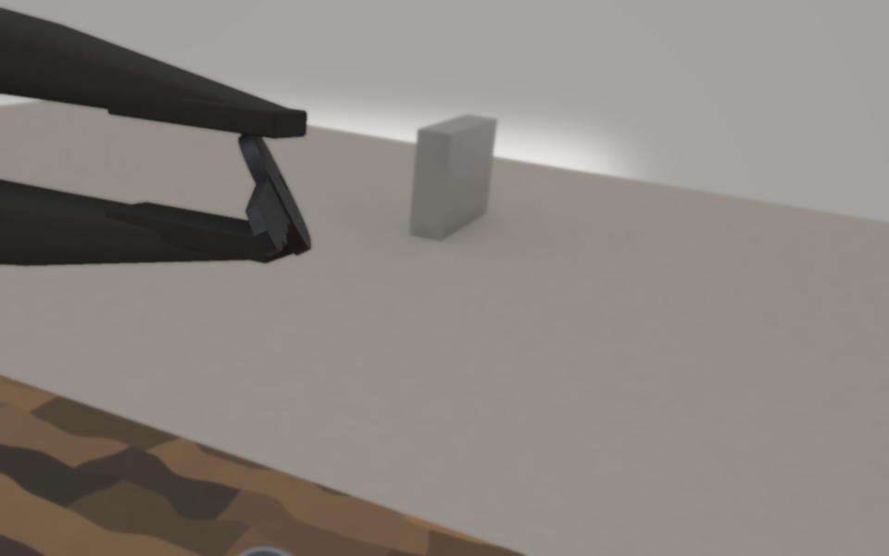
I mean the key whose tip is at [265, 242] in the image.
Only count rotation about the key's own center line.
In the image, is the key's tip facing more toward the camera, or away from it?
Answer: toward

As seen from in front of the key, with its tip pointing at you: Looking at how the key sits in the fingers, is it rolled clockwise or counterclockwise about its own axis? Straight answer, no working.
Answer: counterclockwise

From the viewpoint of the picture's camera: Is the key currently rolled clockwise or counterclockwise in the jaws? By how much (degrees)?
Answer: counterclockwise, 30.2 deg

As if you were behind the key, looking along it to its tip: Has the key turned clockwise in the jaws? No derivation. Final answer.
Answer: yes
